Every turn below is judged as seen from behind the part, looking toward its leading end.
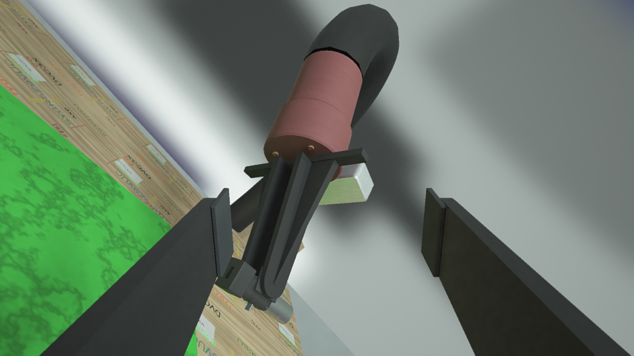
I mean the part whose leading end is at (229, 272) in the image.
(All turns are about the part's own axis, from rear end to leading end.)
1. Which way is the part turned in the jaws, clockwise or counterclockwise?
counterclockwise
